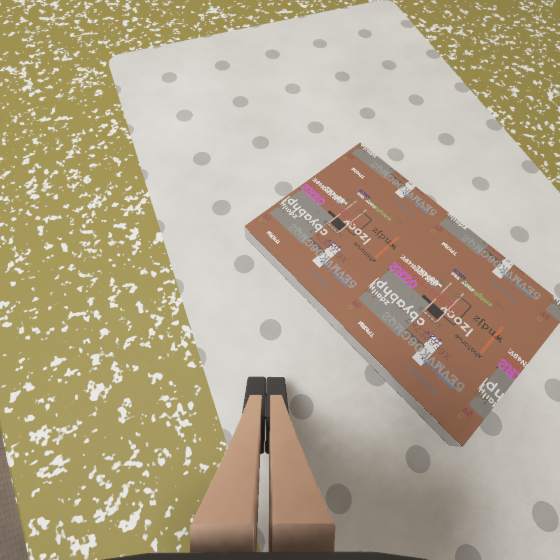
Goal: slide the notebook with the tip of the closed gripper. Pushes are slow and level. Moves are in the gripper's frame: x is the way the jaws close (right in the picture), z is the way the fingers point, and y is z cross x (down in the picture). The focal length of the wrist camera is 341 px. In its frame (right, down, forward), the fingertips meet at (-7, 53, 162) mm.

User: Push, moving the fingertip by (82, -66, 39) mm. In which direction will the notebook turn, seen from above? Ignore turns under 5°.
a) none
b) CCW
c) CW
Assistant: a
